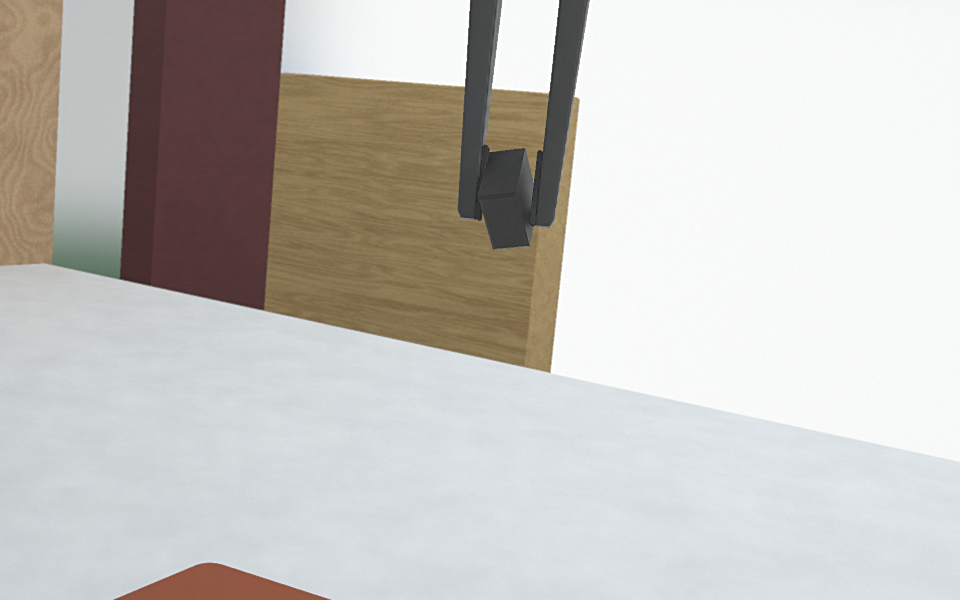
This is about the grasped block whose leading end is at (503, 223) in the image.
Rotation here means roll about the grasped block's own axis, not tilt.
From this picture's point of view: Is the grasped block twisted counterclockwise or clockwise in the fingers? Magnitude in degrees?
Counterclockwise, 14°
